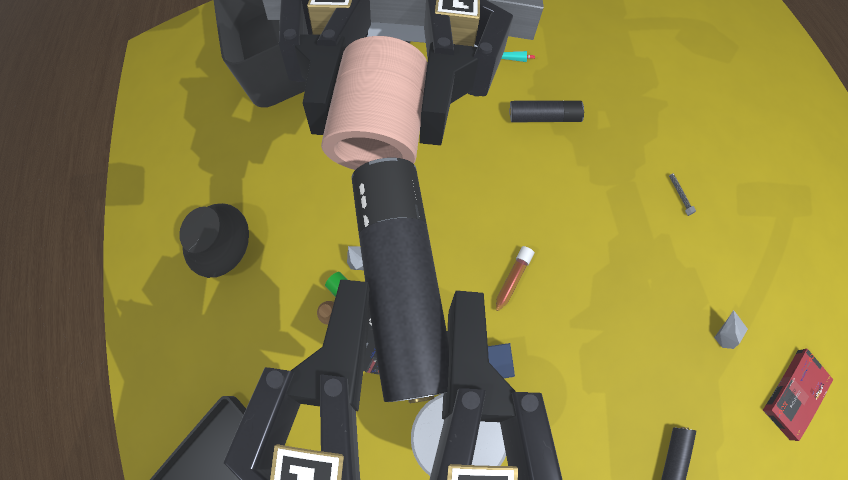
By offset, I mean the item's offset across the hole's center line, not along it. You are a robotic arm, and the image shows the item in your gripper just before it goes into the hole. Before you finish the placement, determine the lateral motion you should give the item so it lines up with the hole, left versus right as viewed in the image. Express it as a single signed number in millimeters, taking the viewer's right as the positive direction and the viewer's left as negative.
-6.0 mm
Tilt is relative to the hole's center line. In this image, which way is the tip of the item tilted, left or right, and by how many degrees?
Left, 15 degrees
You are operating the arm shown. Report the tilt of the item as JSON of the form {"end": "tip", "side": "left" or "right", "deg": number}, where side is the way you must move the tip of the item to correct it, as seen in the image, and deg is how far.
{"end": "tip", "side": "right", "deg": 15}
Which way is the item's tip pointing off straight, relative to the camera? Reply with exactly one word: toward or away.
away
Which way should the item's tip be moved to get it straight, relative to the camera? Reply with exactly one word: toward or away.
toward
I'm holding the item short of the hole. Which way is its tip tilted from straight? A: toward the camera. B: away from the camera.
B
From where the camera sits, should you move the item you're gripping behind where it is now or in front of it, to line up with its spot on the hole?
Behind
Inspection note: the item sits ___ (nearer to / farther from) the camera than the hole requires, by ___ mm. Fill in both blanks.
Nearer to, 1.5 mm
